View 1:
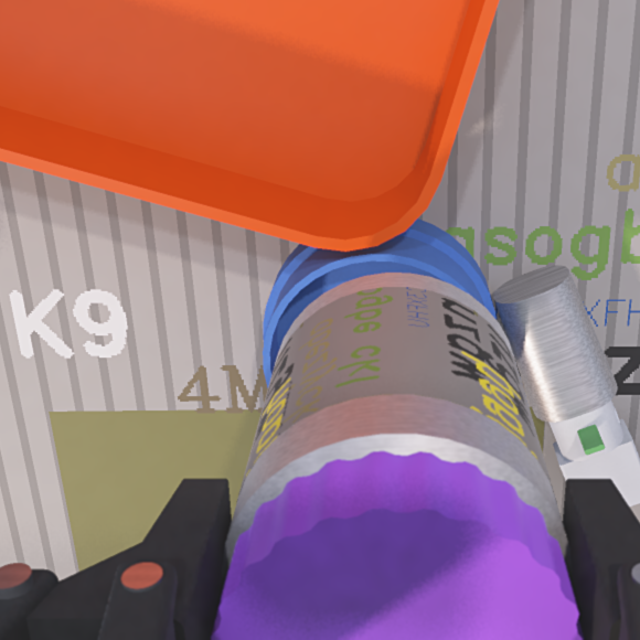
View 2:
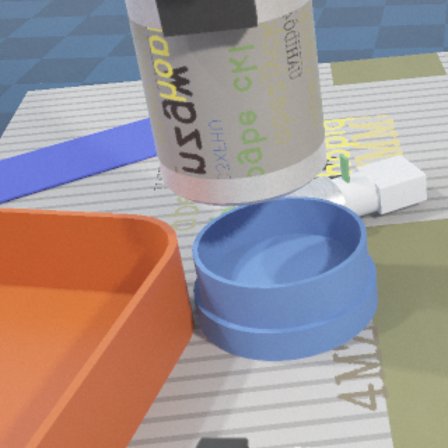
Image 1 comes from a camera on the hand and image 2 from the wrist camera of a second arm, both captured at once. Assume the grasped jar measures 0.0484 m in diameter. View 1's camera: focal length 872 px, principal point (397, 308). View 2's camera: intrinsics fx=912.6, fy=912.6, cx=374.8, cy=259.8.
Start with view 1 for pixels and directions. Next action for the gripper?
Move the grasped jar 0.4 cm left and 0.7 cm farther from the camera. Then guide it straight in.
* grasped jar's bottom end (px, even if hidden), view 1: (395, 381)
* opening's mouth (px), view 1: (378, 363)
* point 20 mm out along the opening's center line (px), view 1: (377, 406)
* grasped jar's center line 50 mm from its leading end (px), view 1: (396, 538)
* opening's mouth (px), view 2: (279, 238)
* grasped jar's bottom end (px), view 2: (246, 169)
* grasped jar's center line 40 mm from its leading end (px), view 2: (225, 37)
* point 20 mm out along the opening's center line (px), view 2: (271, 180)
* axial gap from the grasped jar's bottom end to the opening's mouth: 2.2 cm
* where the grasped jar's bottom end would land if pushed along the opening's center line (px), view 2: (256, 234)
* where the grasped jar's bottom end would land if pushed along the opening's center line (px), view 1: (395, 334)
